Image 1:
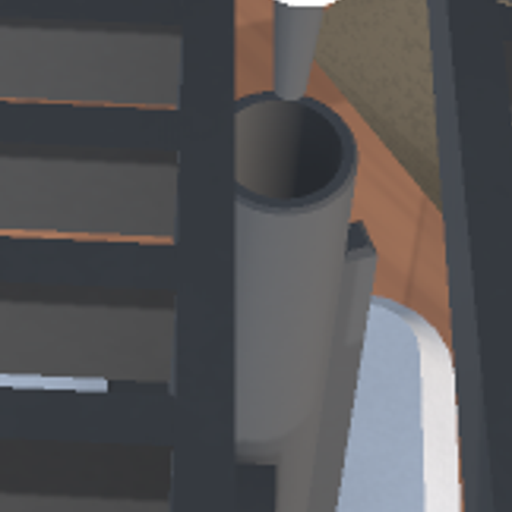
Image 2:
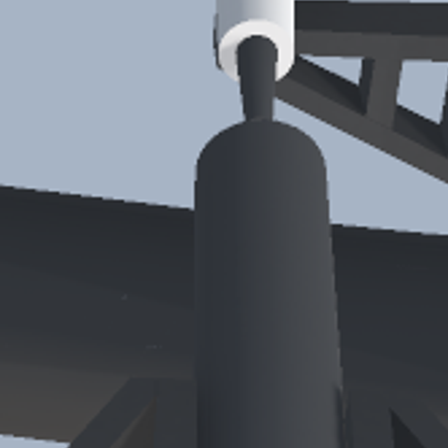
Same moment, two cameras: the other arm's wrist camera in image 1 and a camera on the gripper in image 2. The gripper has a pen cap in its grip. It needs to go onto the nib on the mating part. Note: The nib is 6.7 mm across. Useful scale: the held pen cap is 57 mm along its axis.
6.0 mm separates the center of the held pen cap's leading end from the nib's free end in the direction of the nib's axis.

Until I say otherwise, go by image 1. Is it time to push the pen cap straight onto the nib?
Yes. It's lined up and straight, so guide it straight on.
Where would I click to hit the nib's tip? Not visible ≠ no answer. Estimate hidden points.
[289, 87]
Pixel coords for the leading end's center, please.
[281, 148]
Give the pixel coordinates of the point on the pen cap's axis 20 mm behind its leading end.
[259, 334]
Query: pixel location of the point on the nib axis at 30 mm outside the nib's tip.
[256, 368]
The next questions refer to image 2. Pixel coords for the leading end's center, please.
[260, 172]
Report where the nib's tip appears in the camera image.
[259, 128]
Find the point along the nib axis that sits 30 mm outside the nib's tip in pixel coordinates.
[266, 380]
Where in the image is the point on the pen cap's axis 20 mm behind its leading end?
[265, 341]
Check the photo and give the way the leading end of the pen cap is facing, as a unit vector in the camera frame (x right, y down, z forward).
[0.05, -0.62, 0.78]
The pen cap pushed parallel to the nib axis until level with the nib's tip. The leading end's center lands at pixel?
[259, 127]
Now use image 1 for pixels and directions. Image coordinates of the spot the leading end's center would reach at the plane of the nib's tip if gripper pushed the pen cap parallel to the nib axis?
[288, 87]
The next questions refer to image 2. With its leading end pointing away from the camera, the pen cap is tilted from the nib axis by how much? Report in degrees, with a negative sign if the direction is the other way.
0
